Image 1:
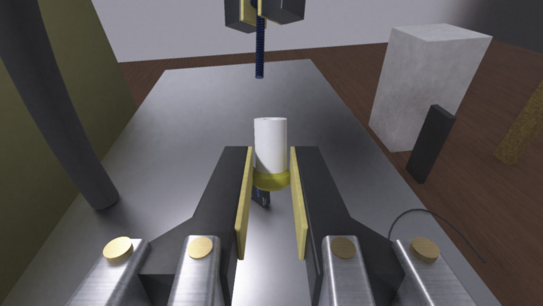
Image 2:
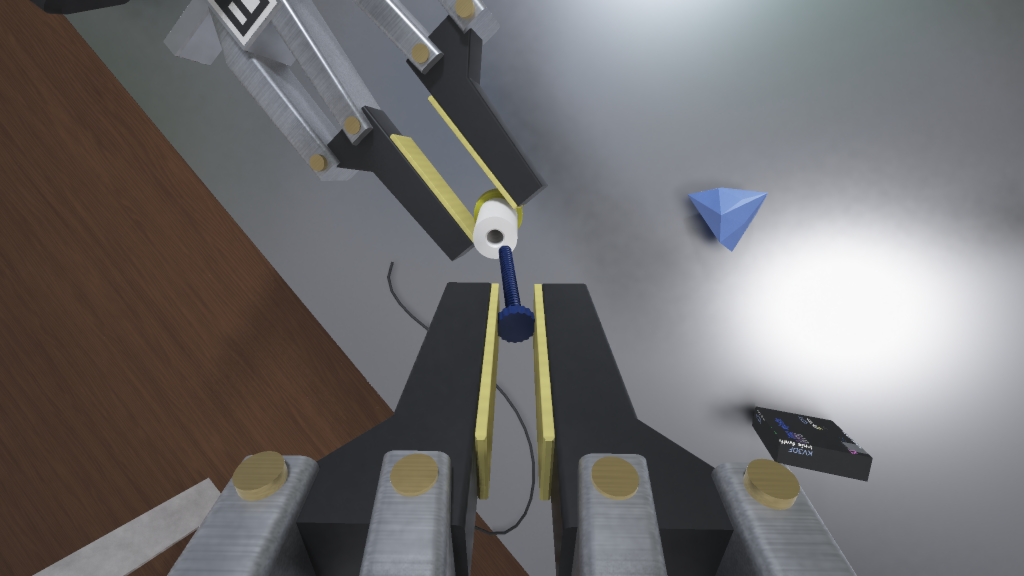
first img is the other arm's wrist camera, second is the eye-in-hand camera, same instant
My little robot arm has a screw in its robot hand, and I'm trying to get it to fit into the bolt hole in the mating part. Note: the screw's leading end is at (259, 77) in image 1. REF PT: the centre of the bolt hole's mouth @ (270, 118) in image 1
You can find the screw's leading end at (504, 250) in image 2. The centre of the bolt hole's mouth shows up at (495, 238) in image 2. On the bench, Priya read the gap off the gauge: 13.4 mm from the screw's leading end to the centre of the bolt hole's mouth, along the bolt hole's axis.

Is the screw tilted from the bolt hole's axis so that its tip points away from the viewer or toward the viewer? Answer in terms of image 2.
toward

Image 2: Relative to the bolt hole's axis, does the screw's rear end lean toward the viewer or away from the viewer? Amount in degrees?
10 deg away

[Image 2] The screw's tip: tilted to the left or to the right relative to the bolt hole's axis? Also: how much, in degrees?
7 deg left

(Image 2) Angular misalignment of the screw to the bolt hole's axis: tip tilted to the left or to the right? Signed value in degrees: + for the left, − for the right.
7

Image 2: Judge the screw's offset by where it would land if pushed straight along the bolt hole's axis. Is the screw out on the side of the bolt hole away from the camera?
No

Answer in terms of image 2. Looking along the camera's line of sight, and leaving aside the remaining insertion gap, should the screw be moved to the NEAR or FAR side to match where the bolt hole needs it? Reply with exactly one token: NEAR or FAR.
FAR
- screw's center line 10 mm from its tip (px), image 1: (260, 47)
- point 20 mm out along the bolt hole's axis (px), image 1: (269, 56)
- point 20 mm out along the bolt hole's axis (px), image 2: (490, 270)
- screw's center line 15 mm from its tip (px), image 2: (510, 290)
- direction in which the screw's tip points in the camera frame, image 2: [-0.09, -0.59, 0.80]
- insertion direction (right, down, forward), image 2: [0.01, -0.44, 0.90]
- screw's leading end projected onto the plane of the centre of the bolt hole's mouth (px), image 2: (506, 230)
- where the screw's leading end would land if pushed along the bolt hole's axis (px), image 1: (260, 118)

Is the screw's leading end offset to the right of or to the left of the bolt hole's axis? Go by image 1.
left
